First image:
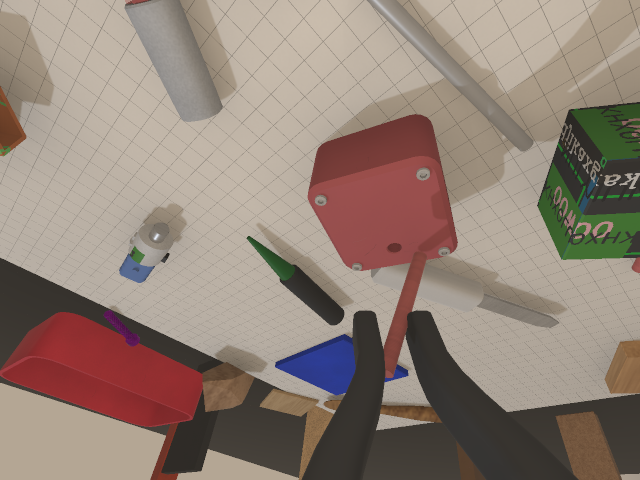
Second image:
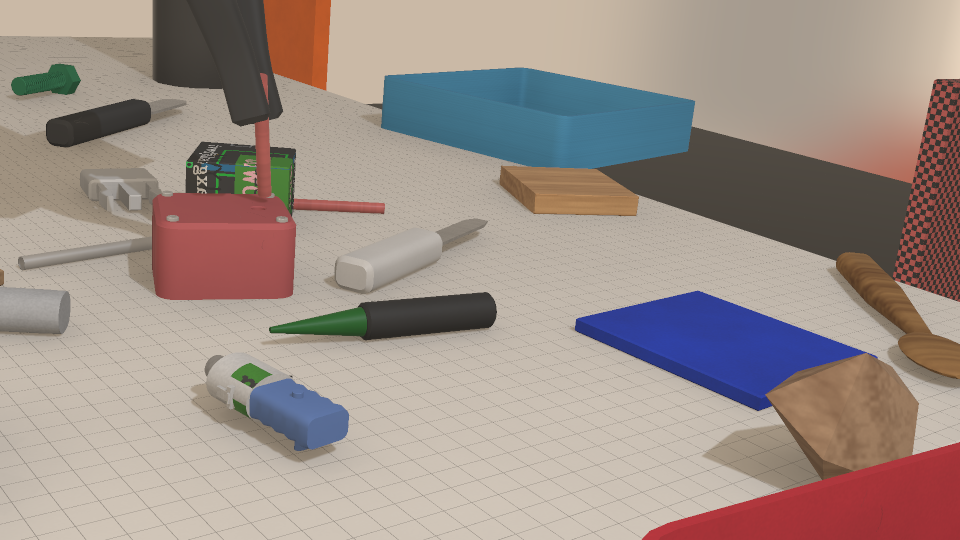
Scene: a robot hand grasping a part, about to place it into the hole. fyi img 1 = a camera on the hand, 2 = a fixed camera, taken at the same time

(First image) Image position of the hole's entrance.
(394, 248)
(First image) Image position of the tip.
(420, 256)
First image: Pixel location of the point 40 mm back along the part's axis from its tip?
(392, 347)
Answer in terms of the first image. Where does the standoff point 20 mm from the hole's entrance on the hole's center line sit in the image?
(396, 291)
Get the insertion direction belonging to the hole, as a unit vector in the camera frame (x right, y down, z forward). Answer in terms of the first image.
[0.11, -0.73, 0.68]
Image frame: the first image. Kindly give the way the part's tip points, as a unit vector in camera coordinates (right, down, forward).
[0.39, -0.68, 0.62]
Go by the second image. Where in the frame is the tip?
(264, 194)
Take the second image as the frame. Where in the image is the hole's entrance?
(258, 208)
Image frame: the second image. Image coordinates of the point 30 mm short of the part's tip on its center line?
(261, 123)
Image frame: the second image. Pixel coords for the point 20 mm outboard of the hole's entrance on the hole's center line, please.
(260, 155)
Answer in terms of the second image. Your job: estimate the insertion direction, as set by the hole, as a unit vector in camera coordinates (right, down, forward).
[-0.09, 0.95, 0.30]
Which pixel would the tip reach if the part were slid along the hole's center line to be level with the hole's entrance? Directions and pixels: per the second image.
(264, 202)
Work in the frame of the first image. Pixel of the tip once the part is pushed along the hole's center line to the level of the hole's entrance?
(419, 249)
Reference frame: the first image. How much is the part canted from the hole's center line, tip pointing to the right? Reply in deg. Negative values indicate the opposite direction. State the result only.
+16
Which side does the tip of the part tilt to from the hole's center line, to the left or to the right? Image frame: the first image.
Right
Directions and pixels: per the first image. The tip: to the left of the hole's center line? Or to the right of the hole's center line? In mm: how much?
Right, 9.3 mm
